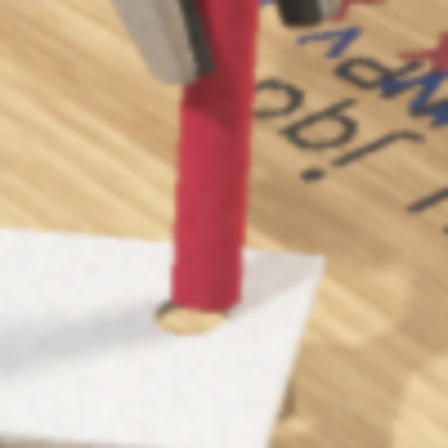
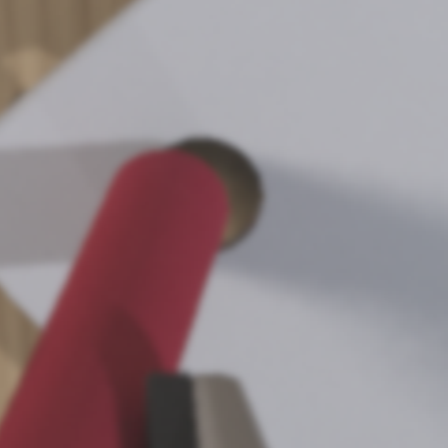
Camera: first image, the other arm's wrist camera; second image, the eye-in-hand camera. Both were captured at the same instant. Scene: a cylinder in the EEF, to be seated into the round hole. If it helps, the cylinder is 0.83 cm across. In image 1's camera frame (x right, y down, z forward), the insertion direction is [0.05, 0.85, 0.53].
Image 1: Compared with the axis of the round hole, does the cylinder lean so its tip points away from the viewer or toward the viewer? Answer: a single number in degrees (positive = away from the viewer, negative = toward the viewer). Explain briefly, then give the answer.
If it were straight, the cylinder would be seen about 56° from end-on
It's seen about 67° from end-on
Its back end leans 67 - 56 = 11° away from the viewer, so its tip points toward the viewer
Final answer: -11
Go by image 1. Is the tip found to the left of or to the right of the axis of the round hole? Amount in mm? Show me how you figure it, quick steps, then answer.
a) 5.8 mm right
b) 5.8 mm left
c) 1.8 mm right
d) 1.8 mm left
Tip at (205, 300), round hole at (190, 314)
Gap along the axis ≈ 1.0 mm
Pushed straight in, it lands at (205, 307)
Its miss has a component of 15.4 px to the right
Scale that way ≈ 8.69 px/mm
Offset = 15.4 / 8.69 = 1.8 mm
Final answer: c
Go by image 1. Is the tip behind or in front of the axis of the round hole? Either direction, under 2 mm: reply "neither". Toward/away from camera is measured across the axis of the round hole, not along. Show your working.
Image 1: tip at (205, 300), round hole at (190, 314)
Image 2: tip at (168, 202), round hole at (201, 196)
Let g be the gap along the axis, d the offset away from image 1's camera, and s the offset to the right in image 1
s ≈ 1.8 mm
In image 1 it looks 1.6 mm out along the axis: 0.82 g + 0.57 d = 1.6
In image 2 it looks -2.2 mm across the axis (right is positive): -0.68 d - 0.74 s = -2.2
Solving: g = 1.1 mm, d = 1.3 mm
Final answer: neither
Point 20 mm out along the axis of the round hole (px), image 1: (183, 166)
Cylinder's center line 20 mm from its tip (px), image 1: (215, 136)
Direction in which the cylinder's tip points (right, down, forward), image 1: [-0.05, 0.94, 0.35]
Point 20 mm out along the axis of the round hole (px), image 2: (216, 309)
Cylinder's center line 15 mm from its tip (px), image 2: (127, 307)
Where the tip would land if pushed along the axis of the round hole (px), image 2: (168, 197)
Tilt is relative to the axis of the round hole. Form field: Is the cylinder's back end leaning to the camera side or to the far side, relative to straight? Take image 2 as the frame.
The back end leans 5° to the far side.
